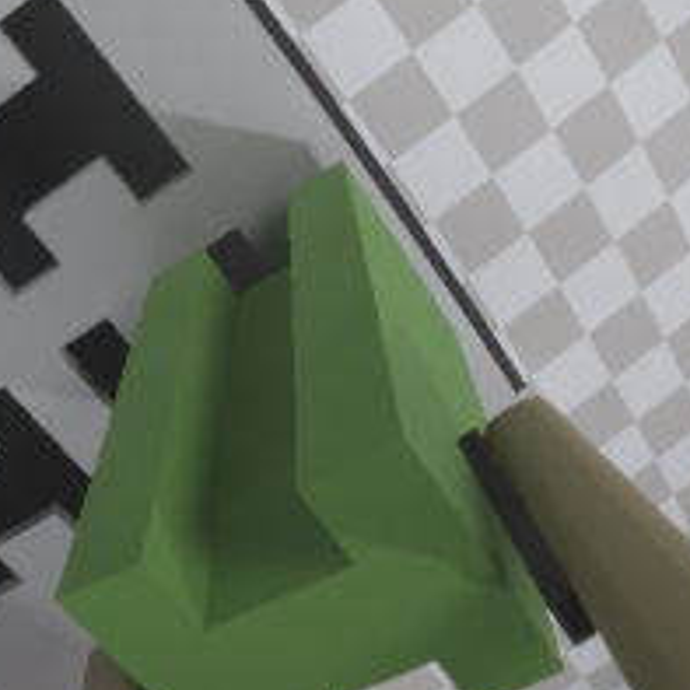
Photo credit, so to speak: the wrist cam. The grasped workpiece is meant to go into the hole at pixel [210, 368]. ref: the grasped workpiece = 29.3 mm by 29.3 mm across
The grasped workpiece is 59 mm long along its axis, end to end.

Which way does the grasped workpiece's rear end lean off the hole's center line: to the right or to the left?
Left
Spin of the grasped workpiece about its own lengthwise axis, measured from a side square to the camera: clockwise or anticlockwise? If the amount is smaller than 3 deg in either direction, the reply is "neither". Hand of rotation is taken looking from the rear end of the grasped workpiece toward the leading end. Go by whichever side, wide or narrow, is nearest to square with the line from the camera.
Anticlockwise
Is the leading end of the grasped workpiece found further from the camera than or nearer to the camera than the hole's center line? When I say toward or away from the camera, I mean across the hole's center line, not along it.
Nearer
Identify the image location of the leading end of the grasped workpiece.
(306, 307)
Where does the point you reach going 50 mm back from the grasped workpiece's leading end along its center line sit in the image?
(319, 568)
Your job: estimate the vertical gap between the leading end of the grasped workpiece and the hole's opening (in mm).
3.0 mm
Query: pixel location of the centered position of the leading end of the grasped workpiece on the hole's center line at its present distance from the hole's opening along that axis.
(211, 379)
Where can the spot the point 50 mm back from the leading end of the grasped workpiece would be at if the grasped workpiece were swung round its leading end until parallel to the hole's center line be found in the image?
(404, 553)
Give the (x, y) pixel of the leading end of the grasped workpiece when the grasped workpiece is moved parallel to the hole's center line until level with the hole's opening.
(302, 298)
